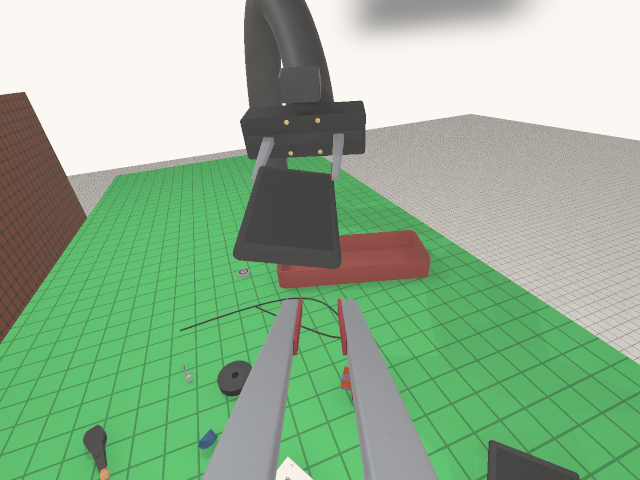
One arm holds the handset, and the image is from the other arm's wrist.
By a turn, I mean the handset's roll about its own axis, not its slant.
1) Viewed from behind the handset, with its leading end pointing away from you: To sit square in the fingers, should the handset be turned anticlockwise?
No
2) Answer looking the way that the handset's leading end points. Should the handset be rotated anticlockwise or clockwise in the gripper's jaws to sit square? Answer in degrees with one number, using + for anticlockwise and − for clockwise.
-12
